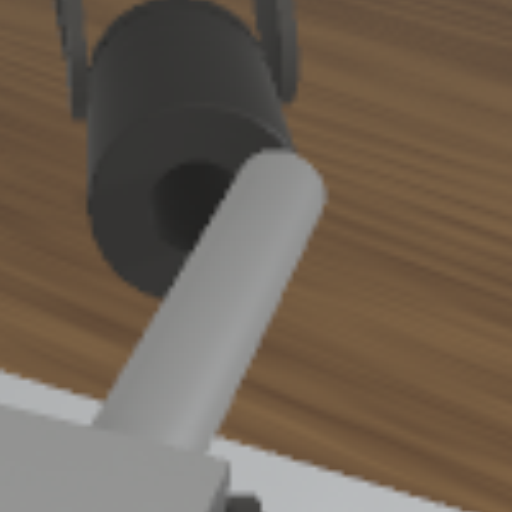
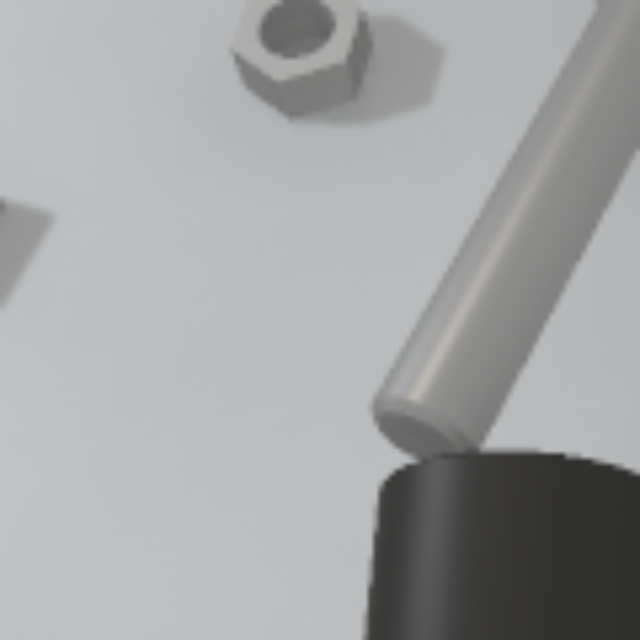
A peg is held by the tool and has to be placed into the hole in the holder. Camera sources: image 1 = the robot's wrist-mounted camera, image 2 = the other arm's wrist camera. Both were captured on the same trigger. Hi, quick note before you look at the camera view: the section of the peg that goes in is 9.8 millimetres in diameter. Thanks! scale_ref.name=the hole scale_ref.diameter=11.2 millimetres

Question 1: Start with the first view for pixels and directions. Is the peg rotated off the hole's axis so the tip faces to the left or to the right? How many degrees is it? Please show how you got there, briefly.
Tip at (283, 186)
50 mm back along its center line: (133, 469)
If it were straight, that would be at (357, 434)
The difference has a component of 227.5 px to the left
At about 12.17 px/mm, that's 227.5 / 12.17 = 18.7 mm
Its tail end leans asin(18.7 / 50) = 22° that way, so its tip points to the right
Answer: right, 22°
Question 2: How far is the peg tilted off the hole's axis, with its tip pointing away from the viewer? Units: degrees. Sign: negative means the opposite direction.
-2
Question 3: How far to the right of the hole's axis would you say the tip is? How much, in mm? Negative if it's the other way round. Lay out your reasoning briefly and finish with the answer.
Tip at (283, 186), hole at (197, 207)
Gap along the axis ≈ 3.4 mm
Pushed straight in, it lands at (279, 174)
Its miss has a component of 87.2 px to the right
Scale that way ≈ 8.91 px/mm
Offset = 87.2 / 8.91 = 9.8 mm
Answer: 9.8
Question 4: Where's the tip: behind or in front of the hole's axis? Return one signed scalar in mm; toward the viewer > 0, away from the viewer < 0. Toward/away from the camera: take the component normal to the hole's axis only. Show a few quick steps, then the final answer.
The first view: tip at (283, 186), hole at (197, 207)
The second view: tip at (418, 440), hole at (527, 500)
Let g be the gap along the axis, d the offset away from the first view's camera, and s the offset to the right in the first view
s ≈ 9.8 mm
In the first view it looks -0.8 mm out along the axis: 0.41 g + 0.91 d - 0.06 s = -0.8
In the second view it looks 4.3 mm out along the axis: 0.95 g - 0.31 d + 0.05 s = 4.3
Solving: g = 3.4 mm, d = -1.8 mm
Answer: 1.8
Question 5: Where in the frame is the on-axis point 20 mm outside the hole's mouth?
(211, 288)
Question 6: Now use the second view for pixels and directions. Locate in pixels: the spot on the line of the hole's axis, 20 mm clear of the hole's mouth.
(541, 284)
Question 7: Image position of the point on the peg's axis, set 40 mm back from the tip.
(609, 91)
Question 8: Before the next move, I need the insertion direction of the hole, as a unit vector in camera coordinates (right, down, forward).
[-0.07, 0.91, -0.41]
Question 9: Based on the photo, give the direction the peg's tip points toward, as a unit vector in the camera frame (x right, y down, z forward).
[-0.42, 0.78, -0.46]
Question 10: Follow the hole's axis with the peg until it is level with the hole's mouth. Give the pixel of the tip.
(414, 479)
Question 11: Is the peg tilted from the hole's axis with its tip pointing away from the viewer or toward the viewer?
toward
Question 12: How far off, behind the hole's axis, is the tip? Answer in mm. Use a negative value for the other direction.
-3.2
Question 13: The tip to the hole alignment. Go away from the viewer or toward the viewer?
away
